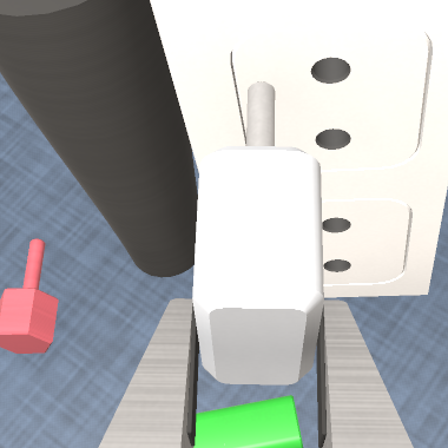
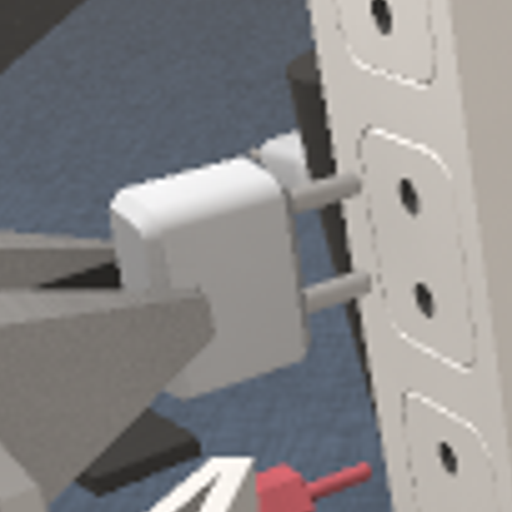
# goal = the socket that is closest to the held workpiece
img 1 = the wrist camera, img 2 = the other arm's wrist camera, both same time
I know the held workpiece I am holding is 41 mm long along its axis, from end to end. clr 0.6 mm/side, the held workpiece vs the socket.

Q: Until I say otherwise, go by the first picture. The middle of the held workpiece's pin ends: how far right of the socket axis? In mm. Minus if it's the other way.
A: -12.2
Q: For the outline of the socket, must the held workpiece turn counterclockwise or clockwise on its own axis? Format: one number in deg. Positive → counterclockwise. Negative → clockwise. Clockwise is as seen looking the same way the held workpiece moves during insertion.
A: +6
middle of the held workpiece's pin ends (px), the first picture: (260, 124)
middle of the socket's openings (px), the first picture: (332, 107)
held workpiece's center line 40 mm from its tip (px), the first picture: (257, 342)
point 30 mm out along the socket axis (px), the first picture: (337, 261)
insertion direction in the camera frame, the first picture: [0.02, -0.88, 0.47]
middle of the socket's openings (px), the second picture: (416, 249)
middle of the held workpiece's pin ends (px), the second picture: (362, 232)
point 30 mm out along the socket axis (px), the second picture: (257, 299)
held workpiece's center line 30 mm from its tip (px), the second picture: (203, 281)
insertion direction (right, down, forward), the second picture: [0.79, -0.31, 0.53]
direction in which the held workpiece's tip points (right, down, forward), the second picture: [0.79, -0.31, 0.53]
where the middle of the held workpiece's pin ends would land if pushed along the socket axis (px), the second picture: (381, 226)
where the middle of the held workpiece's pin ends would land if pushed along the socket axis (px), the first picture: (261, 106)
